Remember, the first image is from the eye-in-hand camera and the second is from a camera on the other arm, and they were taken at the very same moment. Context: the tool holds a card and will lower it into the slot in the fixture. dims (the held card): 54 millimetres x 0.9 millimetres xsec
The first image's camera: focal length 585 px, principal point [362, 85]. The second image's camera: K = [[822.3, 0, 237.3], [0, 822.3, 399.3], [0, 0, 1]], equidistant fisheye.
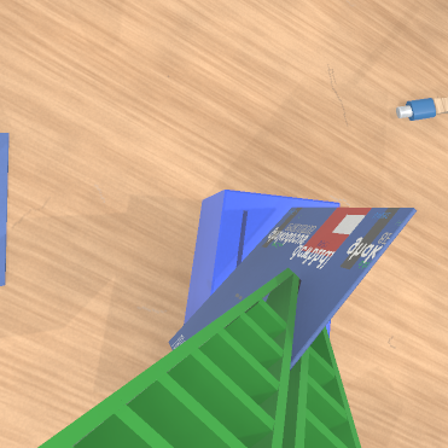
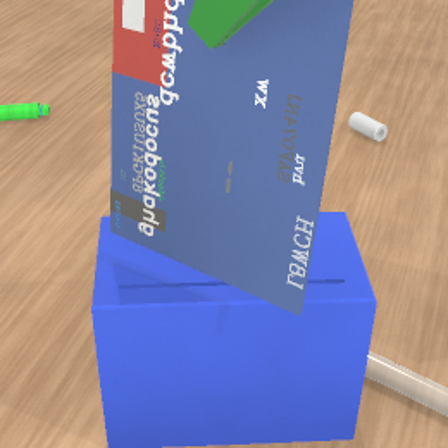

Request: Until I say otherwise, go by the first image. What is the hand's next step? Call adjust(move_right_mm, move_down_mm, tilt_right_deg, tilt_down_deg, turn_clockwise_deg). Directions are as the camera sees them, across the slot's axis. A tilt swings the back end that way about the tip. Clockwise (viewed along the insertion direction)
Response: adjust(1.6, 8.0, 0, -4, -37)

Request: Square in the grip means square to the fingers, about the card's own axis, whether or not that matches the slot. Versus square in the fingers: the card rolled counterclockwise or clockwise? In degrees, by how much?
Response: 0 degrees
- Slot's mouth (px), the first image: [234, 296]
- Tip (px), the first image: [234, 271]
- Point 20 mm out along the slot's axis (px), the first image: [249, 301]
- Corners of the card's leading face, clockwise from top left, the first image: [289, 210], [290, 211], [173, 339], [171, 337]
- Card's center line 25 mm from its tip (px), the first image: [252, 280]
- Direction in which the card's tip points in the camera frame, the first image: [-0.40, 0.18, 0.90]
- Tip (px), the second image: [200, 270]
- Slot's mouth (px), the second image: [232, 283]
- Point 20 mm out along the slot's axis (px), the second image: [234, 211]
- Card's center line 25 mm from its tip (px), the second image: [207, 176]
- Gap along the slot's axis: 0.54 cm
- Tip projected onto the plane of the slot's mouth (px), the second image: [200, 289]
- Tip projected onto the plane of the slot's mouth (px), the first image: [231, 270]
